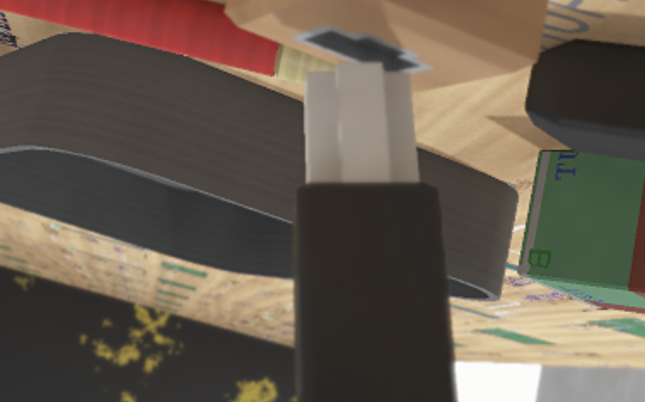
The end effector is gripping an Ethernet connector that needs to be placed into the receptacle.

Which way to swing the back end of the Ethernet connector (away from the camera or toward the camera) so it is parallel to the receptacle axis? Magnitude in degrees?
Away, 15 degrees
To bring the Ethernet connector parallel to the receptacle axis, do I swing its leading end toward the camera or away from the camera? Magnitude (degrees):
Toward, 15 degrees
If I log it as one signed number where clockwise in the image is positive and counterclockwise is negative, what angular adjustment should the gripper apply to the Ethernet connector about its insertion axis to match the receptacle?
26°
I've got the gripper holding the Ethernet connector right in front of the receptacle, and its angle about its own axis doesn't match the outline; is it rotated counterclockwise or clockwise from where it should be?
It's rotated 26° counterclockwise from where it should be.
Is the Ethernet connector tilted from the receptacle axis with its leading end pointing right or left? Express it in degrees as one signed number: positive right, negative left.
-14
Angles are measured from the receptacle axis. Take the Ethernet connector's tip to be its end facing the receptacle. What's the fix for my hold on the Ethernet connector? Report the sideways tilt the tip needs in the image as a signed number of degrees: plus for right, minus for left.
14°
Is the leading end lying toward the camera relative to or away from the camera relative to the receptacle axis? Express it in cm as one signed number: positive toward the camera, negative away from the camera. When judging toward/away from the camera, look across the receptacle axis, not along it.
0.09
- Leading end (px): [355, 84]
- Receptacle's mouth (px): [361, 52]
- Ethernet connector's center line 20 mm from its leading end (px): [365, 251]
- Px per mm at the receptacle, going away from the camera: 2.4
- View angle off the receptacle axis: 74 degrees
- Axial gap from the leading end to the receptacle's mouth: 0.42 cm
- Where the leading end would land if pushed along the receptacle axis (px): [363, 50]
